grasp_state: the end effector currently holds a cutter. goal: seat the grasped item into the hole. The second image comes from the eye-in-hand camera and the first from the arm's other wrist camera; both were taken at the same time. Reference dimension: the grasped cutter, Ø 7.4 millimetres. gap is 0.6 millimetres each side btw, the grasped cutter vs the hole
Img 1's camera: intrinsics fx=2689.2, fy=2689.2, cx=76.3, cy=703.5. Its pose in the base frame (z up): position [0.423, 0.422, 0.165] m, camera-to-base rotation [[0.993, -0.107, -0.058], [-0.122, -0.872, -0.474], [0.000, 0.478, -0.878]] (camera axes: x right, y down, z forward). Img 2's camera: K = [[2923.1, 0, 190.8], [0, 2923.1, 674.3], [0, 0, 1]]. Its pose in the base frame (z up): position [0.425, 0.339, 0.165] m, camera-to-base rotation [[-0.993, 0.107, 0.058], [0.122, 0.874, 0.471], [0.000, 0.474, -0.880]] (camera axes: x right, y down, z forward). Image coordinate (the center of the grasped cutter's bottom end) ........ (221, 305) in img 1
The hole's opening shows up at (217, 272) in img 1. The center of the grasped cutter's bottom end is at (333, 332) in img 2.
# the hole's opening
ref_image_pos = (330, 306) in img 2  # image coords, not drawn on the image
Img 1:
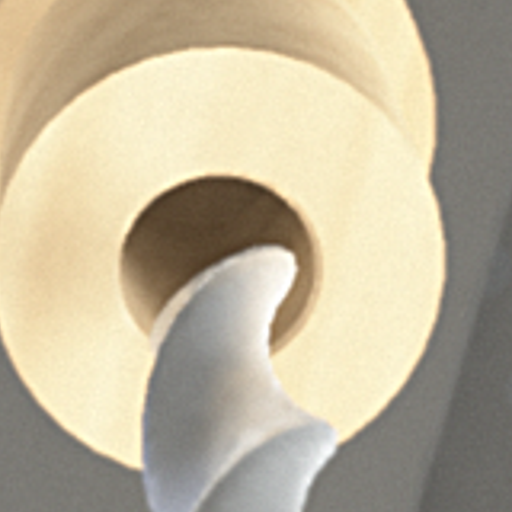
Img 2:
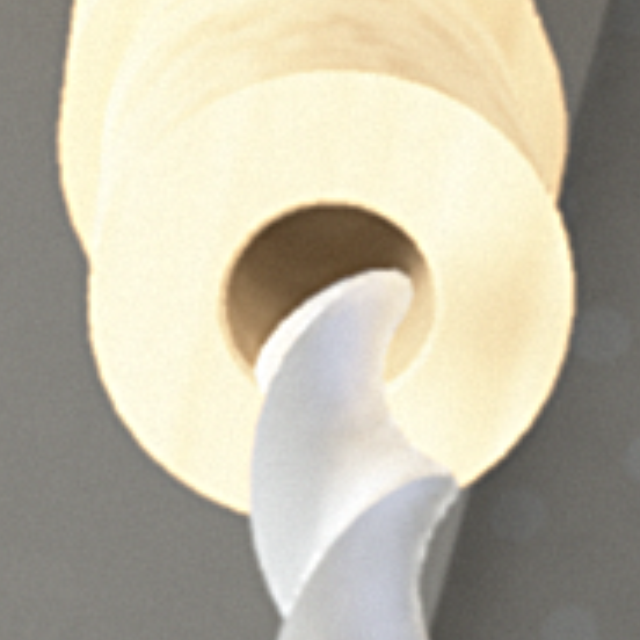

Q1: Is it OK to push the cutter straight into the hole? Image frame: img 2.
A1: Yes. It's lined up and straight, so push it straight in.
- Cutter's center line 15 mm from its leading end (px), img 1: (239, 445)
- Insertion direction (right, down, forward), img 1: [0.00, -0.48, 0.88]
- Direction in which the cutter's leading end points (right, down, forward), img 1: [0.00, -0.48, 0.88]
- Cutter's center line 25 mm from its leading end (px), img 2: (370, 624)
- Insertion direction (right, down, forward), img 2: [0.00, -0.47, 0.88]
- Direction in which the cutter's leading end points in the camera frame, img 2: [0.00, -0.47, 0.88]
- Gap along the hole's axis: 3.4 mm
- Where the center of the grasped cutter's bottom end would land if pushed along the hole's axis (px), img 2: (330, 301)
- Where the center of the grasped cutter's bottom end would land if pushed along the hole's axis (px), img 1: (217, 277)
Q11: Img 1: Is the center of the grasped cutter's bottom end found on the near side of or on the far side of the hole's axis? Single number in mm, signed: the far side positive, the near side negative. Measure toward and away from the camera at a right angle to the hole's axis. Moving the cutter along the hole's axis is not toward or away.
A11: 0.2
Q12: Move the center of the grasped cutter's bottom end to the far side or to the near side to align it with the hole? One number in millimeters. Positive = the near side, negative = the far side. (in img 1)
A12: 0.2
